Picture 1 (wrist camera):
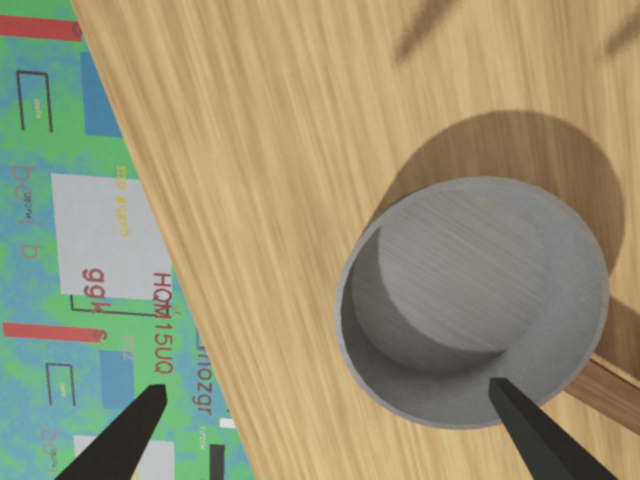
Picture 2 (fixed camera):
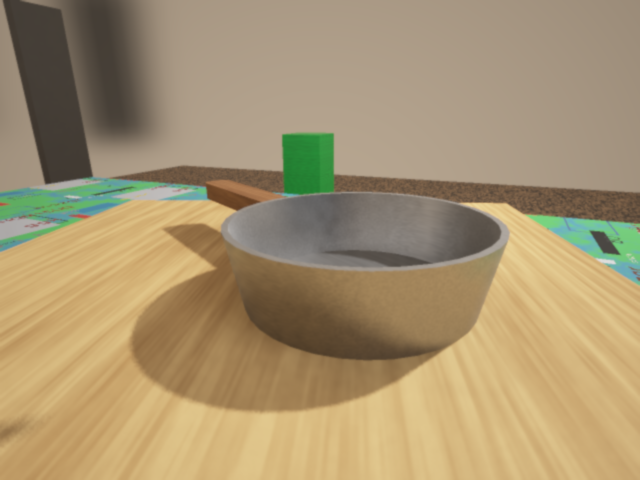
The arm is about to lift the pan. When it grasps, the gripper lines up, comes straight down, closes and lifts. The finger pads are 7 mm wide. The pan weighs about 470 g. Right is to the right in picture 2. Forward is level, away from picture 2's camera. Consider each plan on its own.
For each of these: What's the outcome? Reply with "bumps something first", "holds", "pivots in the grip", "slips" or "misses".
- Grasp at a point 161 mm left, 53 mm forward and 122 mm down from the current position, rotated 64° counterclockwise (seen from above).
bumps something first
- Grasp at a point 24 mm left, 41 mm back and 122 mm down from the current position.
bumps something first
